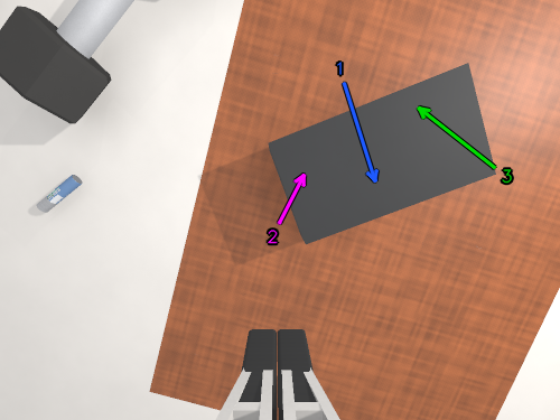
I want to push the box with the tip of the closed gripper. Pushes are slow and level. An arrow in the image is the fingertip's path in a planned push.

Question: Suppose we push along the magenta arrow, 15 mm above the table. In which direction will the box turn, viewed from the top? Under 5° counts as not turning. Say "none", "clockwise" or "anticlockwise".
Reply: clockwise
